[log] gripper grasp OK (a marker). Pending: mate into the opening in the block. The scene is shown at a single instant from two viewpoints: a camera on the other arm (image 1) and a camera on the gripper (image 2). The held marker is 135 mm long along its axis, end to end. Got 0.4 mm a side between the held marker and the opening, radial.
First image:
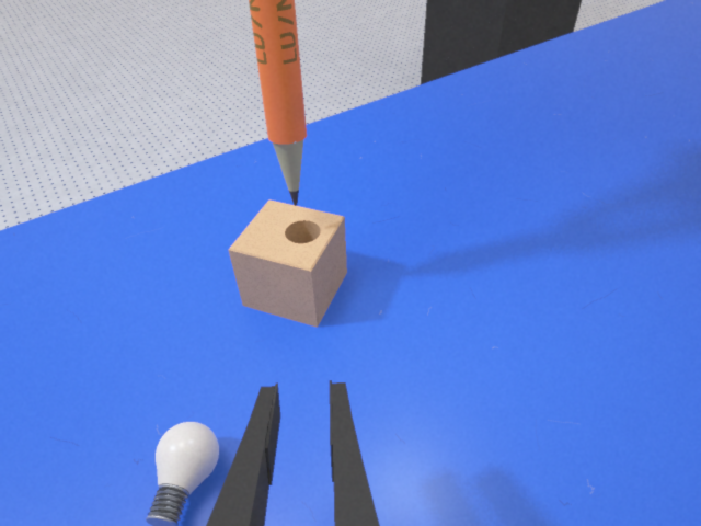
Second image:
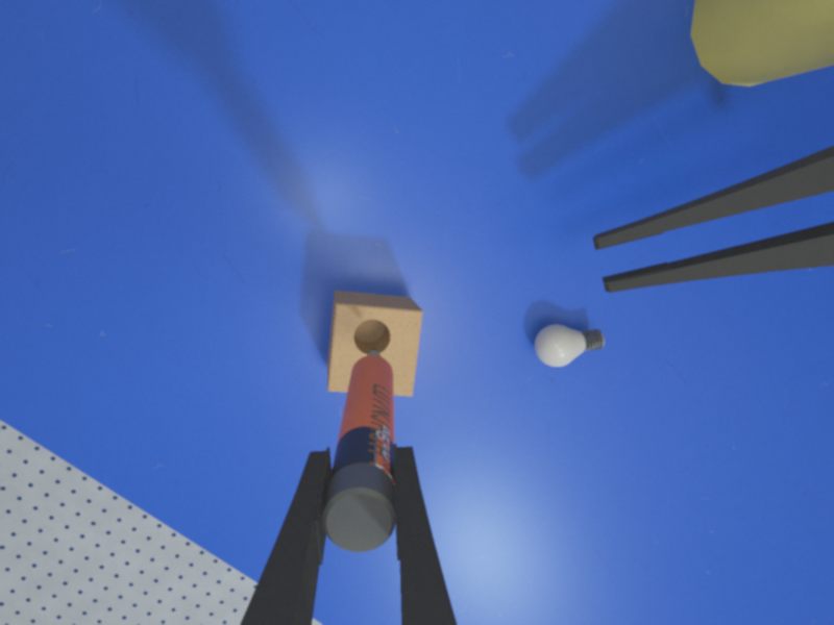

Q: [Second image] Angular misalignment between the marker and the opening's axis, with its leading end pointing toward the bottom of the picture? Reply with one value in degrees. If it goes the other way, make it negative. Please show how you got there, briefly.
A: Leading end at x=374, y=350
50 mm back along its center line: x=370, y=389
If it were straight, that would be at x=385, y=383
The difference has a component of 5.2 px toward the bottom of the picture
At about 2.56 px/mm, that's 5.2 / 2.56 = 2.0 mm
Its back end leans asin(2.0 / 50) = 2° that way, so its leading end points toward the top of the picture
=> -2

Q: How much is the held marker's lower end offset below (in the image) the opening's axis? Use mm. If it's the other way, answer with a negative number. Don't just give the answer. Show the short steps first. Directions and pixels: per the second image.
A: Leading end at x=374, y=350, opening at x=372, y=337
Gap along the axis ≈ 16.1 mm
Pushed straight in, it lands at x=371, y=341
Its miss has a component of 4.3 px toward the bottom of the picture
Scale that way ≈ 2.01 px/mm
Offset = 4.3 / 2.01 = 2.1 mm
=> 2.1

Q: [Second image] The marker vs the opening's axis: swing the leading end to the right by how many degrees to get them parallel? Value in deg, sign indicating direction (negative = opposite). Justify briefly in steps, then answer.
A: Leading end at x=374, y=350
50 mm back along its center line: x=370, y=389
If it were straight, that would be at x=385, y=383
The difference has a component of 15.0 px to the left
At about 2.67 px/mm, that's 15.0 / 2.67 = 5.6 mm
Its back end leans asin(5.6 / 50) = 6° that way, so its leading end points to the right
=> -6
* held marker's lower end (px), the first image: x=295, y=204
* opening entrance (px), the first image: x=302, y=231
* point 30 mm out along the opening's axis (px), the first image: x=296, y=181
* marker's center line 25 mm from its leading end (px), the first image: x=289, y=156
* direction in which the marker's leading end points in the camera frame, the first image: [0.03, 0.80, 0.61]
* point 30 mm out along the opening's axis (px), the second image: x=377, y=353
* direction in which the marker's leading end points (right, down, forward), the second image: [-0.05, -0.23, 0.97]
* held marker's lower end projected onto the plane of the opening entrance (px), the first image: x=298, y=230
